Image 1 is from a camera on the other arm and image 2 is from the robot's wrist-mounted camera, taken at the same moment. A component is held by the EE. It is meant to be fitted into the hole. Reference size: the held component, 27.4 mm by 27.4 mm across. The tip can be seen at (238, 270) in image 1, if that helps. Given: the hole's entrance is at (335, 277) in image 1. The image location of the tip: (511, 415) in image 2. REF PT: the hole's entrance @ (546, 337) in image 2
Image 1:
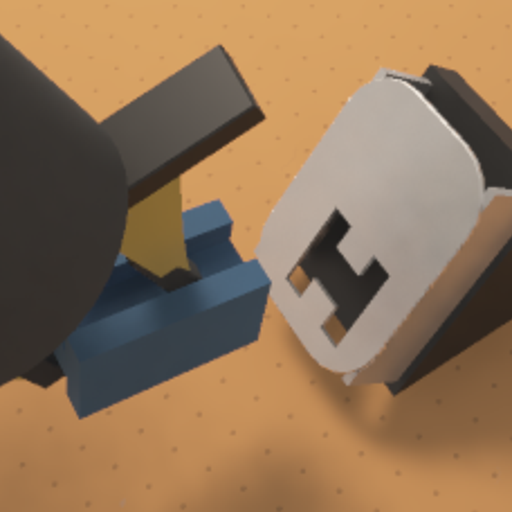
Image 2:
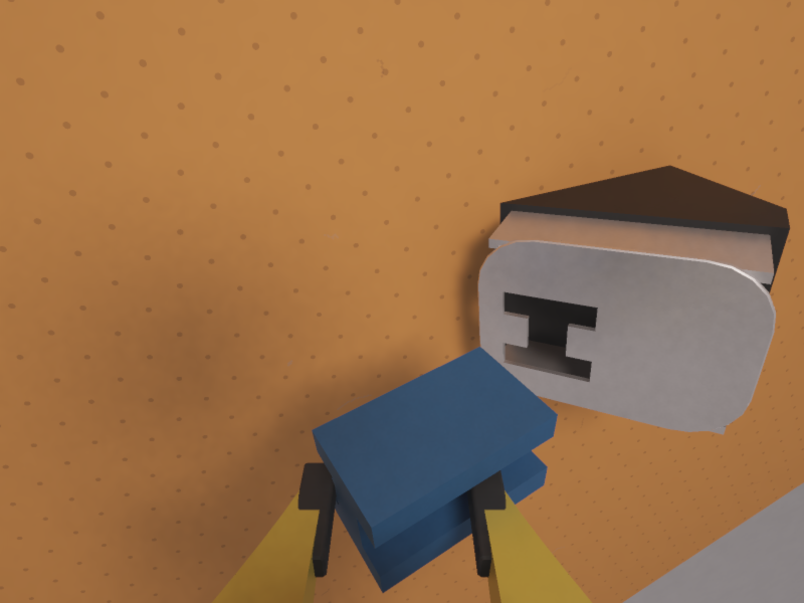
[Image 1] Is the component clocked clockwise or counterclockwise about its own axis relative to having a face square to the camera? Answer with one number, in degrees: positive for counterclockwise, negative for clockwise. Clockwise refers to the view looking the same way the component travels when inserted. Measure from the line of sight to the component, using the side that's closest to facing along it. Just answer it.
28
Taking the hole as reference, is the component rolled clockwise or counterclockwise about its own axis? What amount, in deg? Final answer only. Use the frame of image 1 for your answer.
clockwise, 6 degrees
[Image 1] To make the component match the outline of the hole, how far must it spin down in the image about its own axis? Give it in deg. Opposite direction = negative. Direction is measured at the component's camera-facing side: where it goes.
-6
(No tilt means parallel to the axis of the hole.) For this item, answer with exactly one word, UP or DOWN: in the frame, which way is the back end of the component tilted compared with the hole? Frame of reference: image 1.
DOWN
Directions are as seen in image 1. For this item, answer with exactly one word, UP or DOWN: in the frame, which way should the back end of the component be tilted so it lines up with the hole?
UP
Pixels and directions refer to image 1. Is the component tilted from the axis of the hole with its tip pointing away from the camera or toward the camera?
toward
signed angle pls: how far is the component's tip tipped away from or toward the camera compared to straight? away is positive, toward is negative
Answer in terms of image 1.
-22°
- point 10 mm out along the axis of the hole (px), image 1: (311, 276)
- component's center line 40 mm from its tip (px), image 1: (87, 331)
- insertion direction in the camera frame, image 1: [0.61, 0.11, 0.79]
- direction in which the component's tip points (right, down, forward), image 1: [0.80, -0.29, 0.52]
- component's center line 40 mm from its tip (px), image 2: (376, 493)
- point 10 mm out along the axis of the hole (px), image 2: (537, 356)
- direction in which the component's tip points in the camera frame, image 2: [0.85, -0.36, 0.39]
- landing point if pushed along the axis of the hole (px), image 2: (549, 335)
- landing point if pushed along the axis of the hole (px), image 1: (335, 272)
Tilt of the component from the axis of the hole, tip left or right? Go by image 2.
right
